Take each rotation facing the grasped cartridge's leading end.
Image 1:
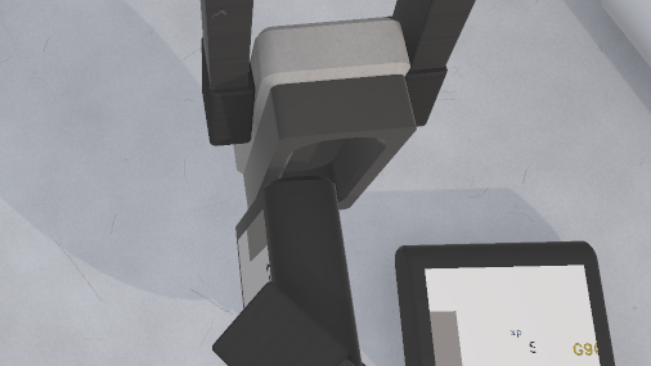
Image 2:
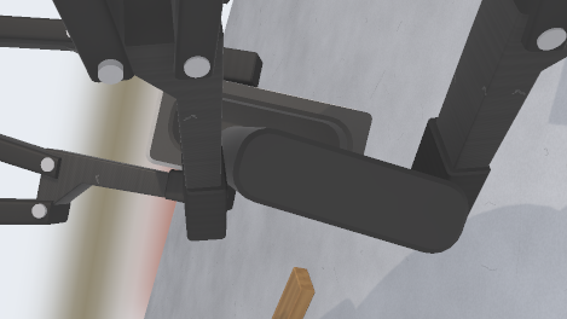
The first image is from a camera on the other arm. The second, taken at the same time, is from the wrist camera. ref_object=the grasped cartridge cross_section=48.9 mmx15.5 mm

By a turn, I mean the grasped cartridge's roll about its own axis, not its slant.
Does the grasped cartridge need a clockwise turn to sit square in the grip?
Yes

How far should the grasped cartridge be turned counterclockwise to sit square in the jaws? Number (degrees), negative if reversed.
-21

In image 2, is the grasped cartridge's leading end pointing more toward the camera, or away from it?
Away
